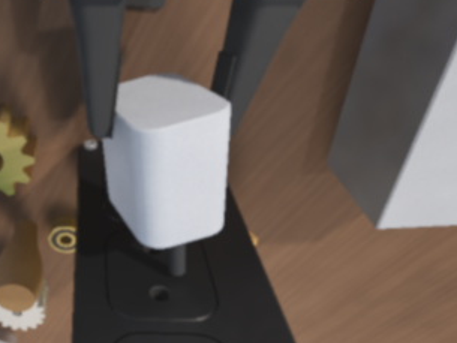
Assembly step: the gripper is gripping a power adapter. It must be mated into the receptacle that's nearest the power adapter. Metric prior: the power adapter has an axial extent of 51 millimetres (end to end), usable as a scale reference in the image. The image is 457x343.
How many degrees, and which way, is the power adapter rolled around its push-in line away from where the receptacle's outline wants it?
18.0° counterclockwise.
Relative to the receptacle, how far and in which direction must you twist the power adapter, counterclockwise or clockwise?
Twist it 18.0° clockwise.
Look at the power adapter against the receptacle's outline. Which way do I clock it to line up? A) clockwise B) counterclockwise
A
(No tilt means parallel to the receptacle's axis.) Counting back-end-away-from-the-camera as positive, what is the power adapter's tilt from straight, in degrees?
2.8 degrees
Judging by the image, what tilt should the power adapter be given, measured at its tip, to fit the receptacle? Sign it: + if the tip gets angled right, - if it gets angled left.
-5.2°
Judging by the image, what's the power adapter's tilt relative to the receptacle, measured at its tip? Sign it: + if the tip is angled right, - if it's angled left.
5.2°
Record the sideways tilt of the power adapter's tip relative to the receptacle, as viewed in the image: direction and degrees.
Right, 5.2°
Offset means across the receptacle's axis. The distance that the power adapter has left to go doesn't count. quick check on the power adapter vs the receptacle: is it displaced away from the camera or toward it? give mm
away from the camera, 7 mm
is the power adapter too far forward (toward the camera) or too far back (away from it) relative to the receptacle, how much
too far back, 7 mm
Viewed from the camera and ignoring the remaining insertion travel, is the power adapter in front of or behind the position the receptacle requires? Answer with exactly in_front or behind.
behind
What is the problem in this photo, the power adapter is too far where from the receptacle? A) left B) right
B
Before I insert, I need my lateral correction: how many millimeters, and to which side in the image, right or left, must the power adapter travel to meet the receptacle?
1 mm, left
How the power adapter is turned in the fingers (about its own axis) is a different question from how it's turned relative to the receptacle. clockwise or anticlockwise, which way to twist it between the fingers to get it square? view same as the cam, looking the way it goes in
clockwise
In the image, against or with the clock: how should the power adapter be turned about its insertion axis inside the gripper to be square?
with the clock
